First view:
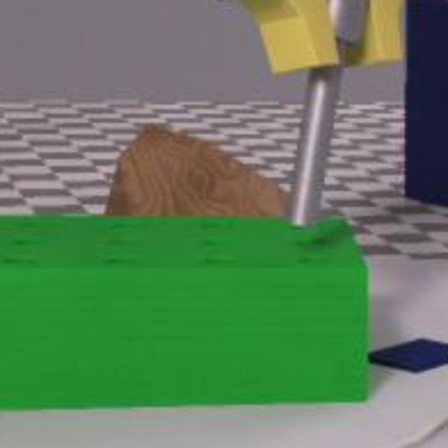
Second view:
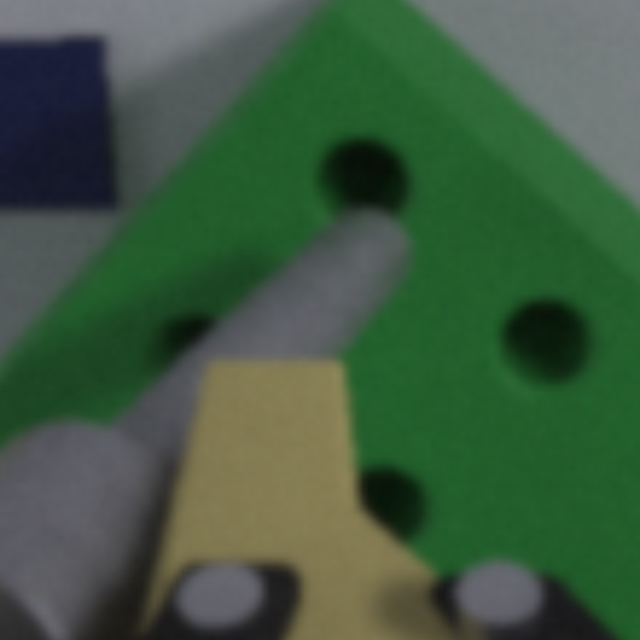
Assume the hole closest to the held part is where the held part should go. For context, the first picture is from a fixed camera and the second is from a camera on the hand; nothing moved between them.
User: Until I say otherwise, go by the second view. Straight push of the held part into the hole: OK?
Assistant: No. Swing the held part's back end 14° right and 5° closer to the camera, pivoting on its tip. Shift the held part 0.19 cm left and 0.37 cm closer to the camera. Then push it straight in.
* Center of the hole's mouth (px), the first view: x=313, y=259
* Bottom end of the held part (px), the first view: x=300, y=225
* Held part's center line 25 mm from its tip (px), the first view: x=313, y=145
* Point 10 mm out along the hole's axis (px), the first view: x=312, y=227
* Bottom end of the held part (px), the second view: x=366, y=252
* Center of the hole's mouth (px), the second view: x=361, y=188
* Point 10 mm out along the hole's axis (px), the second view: x=355, y=215
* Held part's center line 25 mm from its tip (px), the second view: x=275, y=346
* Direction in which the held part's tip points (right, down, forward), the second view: [0.25, -0.24, 0.94]
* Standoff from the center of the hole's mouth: 0.99 cm
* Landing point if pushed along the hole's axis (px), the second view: x=372, y=223
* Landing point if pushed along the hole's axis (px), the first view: x=300, y=257
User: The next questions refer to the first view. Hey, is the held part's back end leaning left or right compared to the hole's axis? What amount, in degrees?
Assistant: 9° right
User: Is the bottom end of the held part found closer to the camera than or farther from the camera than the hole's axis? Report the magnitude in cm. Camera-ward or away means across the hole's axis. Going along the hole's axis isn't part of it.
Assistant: 0.20 cm farther
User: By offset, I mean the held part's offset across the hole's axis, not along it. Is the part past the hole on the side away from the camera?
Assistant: Yes
